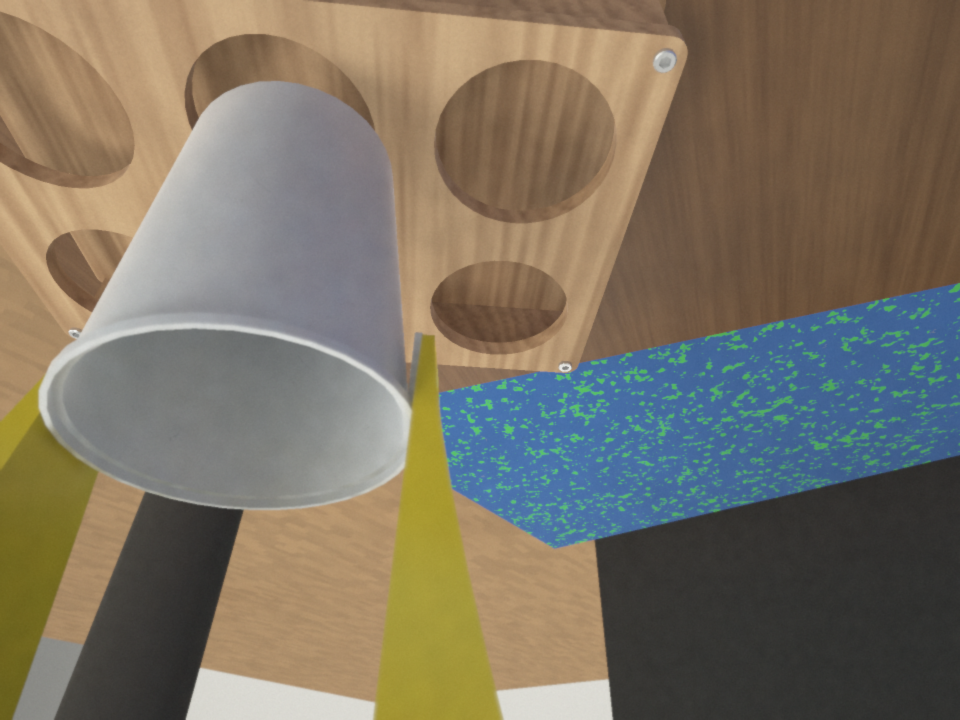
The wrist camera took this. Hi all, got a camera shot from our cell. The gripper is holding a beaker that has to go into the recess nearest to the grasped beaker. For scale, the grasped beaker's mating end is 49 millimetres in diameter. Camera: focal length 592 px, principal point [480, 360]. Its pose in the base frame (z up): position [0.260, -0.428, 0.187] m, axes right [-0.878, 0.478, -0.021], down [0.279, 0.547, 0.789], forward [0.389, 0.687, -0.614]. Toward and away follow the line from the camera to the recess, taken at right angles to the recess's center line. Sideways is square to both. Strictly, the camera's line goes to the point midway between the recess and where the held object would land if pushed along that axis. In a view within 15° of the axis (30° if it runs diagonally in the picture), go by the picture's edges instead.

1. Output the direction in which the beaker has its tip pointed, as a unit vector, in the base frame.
[0.08, -0.05, -1.00]

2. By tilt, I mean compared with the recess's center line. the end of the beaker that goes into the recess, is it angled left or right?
left

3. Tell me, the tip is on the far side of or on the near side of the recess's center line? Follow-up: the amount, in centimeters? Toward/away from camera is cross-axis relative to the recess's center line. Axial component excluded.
near side, 0.5 cm

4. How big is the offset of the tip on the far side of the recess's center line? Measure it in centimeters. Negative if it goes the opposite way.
-0.5

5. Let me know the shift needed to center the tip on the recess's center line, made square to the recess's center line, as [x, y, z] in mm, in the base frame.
[7.4, -3.5, 0.0]

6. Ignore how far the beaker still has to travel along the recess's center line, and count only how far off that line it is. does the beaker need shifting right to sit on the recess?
no

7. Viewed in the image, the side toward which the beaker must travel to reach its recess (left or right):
Left

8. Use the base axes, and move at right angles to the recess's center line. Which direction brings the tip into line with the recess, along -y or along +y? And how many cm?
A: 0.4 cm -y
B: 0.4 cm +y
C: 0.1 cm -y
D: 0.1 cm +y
A
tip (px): [295, 175]
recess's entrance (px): [283, 130]
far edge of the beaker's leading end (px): [269, 241]
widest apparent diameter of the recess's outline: 206 px
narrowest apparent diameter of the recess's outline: 153 px
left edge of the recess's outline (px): [185, 83]
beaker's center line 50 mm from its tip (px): [266, 323]
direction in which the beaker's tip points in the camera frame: [-0.07, -0.79, 0.61]
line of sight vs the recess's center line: 36°
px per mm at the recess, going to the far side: 3.0
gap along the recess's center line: 2.1 cm
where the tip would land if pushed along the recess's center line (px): [312, 129]
